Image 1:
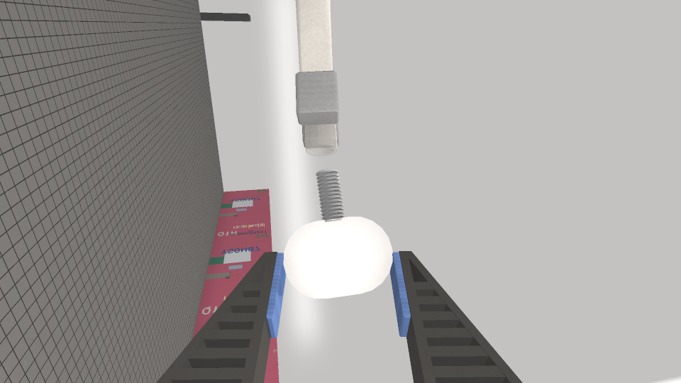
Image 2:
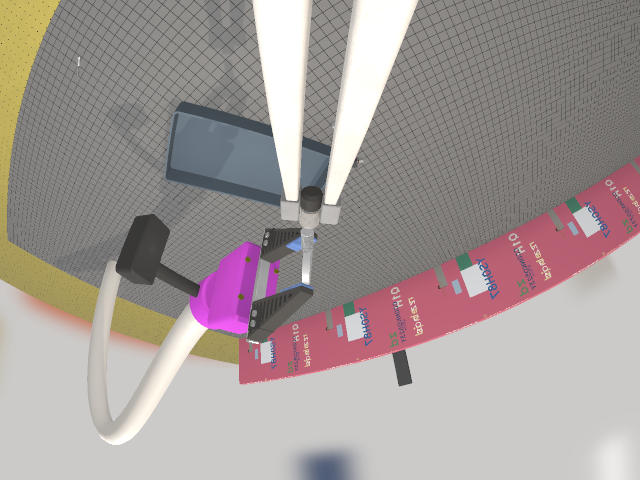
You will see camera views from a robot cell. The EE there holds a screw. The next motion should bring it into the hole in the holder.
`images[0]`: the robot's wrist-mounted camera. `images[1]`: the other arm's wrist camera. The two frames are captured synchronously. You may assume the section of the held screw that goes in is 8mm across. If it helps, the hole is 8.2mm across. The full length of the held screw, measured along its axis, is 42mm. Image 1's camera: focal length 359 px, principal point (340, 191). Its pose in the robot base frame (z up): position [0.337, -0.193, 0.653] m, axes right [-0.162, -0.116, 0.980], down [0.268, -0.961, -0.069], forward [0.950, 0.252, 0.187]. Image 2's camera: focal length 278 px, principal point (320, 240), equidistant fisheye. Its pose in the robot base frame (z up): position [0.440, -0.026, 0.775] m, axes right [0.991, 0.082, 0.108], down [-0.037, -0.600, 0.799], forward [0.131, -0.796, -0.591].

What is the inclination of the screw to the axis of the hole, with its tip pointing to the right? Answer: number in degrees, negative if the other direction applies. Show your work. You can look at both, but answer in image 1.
Tip at (326, 171)
30 mm back along its center line: (338, 258)
If it were straight, that would be at (331, 259)
The difference has a component of 7.3 px to the right
At about 3.05 px/mm, that's 7.3 / 3.05 = 2.4 mm
Its back end leans asin(2.4 / 30) = 5° that way, so its tip points to the left
=> -5
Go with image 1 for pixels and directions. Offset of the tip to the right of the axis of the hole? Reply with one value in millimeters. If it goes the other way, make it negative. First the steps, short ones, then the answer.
Tip at (326, 171), hole at (321, 150)
Gap along the axis ≈ 8.1 mm
Pushed straight in, it lands at (325, 149)
Its miss has a component of 4.3 px to the right
Scale that way ≈ 2.83 px/mm
Offset = 4.3 / 2.83 = 1.5 mm
=> 1.5
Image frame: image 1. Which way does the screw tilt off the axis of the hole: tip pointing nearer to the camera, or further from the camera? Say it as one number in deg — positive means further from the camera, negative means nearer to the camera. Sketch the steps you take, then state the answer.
If it were straight, the screw would be seen about 72° from end-on
It's seen about 76° from end-on
Its back end leans 76 - 72 = 4° further from the camera, so its tip points nearer to the camera
=> -4
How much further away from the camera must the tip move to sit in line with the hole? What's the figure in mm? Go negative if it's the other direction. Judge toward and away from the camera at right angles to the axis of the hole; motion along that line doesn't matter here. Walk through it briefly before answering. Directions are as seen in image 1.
Image 1: tip at (326, 171), hole at (321, 150)
Image 2: tip at (307, 231), hole at (309, 221)
Let g be the gap along the axis, d the offset away from image 1's camera, and s the offset to the right in image 1
s ≈ 1.5 mm
In image 1 it looks 7.2 mm out along the axis: 0.93 g + 0.37 d = 7.2
In image 2 it looks -0.6 mm across the axis (right is positive): 1.0 d + 0.02 s = -0.6
Solving: g = 8.0 mm, d = -0.6 mm
=> 0.6
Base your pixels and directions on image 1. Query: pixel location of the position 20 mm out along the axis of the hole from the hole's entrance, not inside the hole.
(324, 205)
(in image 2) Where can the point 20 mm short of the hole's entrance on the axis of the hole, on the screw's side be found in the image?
(307, 240)
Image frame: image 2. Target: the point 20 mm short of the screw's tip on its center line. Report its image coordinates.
(307, 251)
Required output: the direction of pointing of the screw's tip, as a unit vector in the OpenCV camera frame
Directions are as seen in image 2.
[0.02, -0.62, -0.78]
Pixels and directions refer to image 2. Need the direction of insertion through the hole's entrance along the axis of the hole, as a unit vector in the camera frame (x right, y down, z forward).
[0.09, -0.55, -0.83]
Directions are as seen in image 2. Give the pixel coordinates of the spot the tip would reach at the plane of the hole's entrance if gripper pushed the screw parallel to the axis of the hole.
(307, 223)
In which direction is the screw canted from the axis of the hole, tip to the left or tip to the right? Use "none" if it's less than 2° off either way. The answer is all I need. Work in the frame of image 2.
Left
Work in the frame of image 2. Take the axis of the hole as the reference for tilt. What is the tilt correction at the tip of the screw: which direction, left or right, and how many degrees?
Right, 4°
